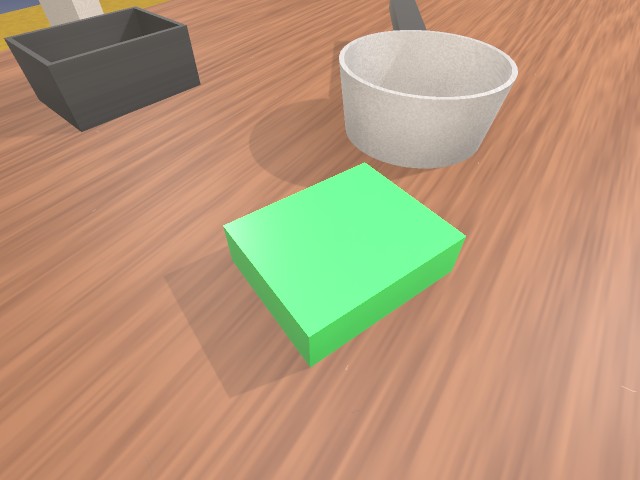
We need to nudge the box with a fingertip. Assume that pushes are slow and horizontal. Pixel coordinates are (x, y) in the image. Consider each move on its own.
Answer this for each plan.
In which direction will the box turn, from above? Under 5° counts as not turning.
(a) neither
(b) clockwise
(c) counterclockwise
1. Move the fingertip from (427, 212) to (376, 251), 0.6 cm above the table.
b
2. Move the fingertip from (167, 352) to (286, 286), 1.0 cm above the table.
a
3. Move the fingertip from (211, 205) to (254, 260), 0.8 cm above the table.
c
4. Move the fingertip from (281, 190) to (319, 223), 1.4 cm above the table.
a
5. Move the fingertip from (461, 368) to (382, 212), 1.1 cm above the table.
c
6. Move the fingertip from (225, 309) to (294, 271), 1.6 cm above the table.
a
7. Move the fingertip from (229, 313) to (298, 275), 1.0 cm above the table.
a
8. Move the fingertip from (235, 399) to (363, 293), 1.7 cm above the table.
c
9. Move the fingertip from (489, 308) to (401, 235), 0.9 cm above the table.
c
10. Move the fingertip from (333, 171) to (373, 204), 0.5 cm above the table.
b
